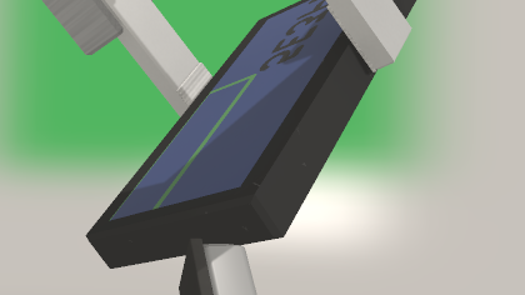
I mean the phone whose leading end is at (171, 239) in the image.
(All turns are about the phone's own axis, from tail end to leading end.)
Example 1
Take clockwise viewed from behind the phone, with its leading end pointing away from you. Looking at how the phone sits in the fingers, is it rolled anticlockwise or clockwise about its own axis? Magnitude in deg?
anticlockwise, 5 degrees
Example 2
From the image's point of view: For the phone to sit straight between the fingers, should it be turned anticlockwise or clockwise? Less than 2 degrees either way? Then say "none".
anticlockwise
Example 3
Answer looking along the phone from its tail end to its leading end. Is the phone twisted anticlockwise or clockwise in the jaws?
anticlockwise
